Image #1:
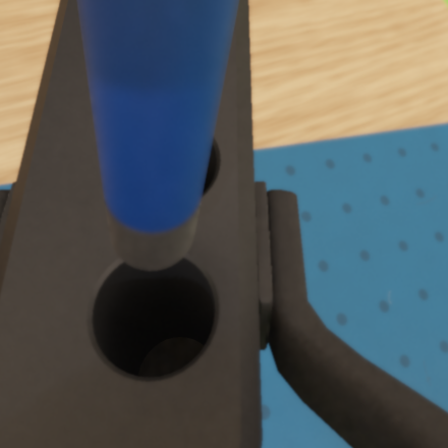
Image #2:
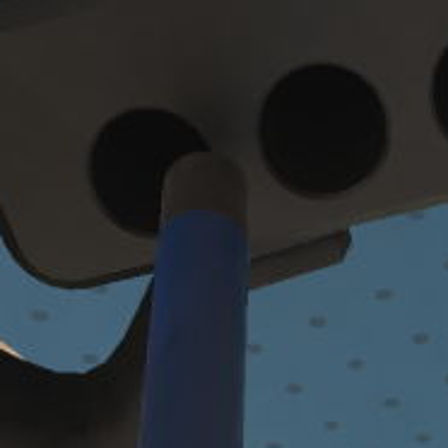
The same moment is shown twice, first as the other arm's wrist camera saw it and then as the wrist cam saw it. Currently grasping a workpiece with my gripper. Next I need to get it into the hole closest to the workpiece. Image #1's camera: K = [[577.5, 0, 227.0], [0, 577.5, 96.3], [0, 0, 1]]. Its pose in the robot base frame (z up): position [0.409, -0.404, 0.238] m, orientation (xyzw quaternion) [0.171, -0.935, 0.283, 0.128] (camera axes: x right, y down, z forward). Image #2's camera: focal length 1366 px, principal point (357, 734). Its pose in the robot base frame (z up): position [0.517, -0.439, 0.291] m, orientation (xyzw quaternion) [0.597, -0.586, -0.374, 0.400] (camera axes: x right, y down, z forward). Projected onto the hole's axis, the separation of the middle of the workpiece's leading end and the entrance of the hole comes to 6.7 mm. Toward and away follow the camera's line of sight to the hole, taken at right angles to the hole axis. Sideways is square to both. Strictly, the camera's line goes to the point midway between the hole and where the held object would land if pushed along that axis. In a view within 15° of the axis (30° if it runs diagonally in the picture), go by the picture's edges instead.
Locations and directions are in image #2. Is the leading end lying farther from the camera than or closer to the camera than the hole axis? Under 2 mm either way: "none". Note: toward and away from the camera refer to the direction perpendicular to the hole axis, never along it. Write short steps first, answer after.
Image #2: leading end at (207, 187), hole at (153, 175)
Image #1: leading end at (152, 232), hole at (153, 309)
Let g be the gap along the axis, d the offset away from image #2's camera, and s the offset to the right in image #2
s ≈ 6.2 mm
In image #2 it looks -0.1 mm out along the axis: 0.41 g + 0.91 d - 0.04 s = -0.1
In image #1 it looks 8.0 mm out along the axis: 0.3 g - 0.72 d + 0.63 s = 8.0
Solving: g = 6.7 mm, d = -2.9 mm
Final answer: closer
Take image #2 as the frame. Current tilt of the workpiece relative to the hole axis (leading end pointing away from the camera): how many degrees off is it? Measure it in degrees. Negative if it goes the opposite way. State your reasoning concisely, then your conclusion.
Leading end at (207, 187)
30 mm back along its center line: (196, 357)
If it were straight, that would be at (193, 325)
The difference has a component of 32.3 px farther from the camera
At about 9.17 px/mm, that's 32.3 / 9.17 = 3.5 mm
Its rear end leans asin(3.5 / 30) = 7° that way, so its leading end points closer to the camera
Final answer: -7
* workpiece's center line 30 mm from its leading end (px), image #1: (156, 79)
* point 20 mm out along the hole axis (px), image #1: (130, 243)
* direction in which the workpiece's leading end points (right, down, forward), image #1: [-0.12, 0.56, 0.82]
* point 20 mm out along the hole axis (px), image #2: (139, 258)
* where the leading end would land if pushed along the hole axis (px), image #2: (209, 161)
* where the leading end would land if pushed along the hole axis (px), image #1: (157, 253)
